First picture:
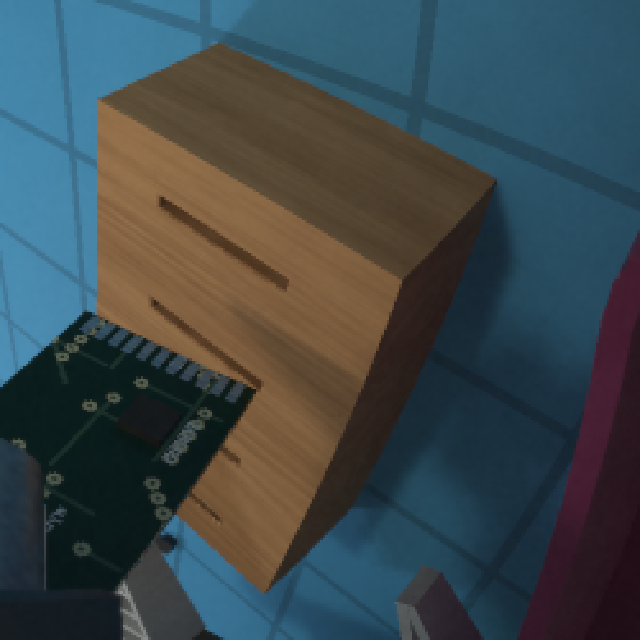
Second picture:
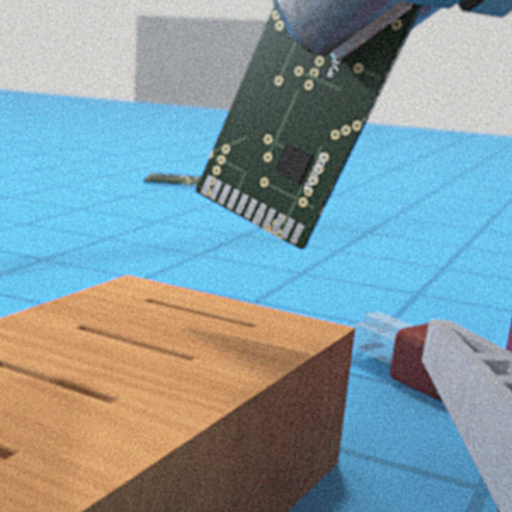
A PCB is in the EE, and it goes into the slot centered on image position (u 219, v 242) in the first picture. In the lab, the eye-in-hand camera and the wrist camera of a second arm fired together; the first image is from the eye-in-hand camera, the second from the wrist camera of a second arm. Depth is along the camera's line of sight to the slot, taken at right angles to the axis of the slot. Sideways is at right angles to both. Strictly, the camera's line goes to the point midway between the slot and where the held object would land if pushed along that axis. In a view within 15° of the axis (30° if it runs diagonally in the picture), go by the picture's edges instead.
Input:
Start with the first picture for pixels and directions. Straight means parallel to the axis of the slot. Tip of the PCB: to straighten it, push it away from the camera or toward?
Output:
Toward
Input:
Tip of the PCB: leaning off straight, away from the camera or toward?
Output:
Away
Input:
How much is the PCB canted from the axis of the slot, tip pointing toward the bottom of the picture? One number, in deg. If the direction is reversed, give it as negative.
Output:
-9
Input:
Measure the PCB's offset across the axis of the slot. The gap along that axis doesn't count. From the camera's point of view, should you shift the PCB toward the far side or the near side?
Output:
The far side
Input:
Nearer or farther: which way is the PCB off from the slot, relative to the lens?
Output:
Nearer
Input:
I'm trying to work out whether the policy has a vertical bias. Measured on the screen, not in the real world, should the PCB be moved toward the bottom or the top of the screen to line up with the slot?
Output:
Top
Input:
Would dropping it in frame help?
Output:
No
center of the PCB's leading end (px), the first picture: (168, 353)
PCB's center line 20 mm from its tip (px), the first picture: (81, 451)
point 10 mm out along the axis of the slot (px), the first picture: (170, 275)
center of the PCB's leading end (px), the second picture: (247, 220)
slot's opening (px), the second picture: (199, 311)
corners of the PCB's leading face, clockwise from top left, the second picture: (194, 191), (198, 192), (304, 250), (301, 250)
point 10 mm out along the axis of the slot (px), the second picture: (201, 262)
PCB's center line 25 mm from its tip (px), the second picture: (308, 87)
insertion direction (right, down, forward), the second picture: [-0.04, 0.94, 0.34]
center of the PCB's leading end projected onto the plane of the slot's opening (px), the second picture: (239, 322)
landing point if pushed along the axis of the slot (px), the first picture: (269, 278)
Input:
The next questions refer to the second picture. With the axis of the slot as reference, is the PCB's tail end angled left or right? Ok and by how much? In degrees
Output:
right, 20°
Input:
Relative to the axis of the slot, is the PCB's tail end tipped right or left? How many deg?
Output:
right, 20°
